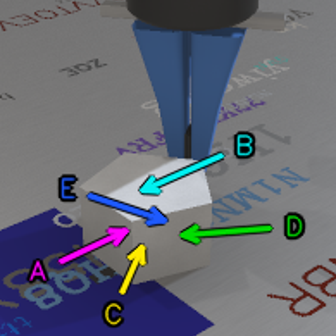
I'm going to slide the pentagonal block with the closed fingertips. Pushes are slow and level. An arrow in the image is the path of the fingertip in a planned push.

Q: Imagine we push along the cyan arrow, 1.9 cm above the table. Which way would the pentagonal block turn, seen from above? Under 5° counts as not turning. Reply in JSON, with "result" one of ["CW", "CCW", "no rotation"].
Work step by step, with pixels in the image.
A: The push goes from [221, 155] to [142, 190].
In the image, it goes mostly left.
The center of mass is at [150, 214].
The push's line passes above the center of mass.
Pushing left, above the center of mass, turns it counterclockwise.
Answer: {"result": "CCW"}
